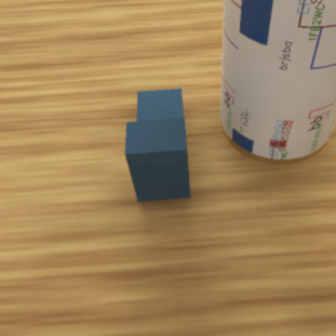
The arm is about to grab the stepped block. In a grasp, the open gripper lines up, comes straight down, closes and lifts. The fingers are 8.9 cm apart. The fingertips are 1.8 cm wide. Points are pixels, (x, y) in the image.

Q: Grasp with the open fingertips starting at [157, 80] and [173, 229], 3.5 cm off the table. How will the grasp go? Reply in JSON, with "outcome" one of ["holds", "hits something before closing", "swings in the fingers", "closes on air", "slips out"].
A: {"outcome": "holds"}
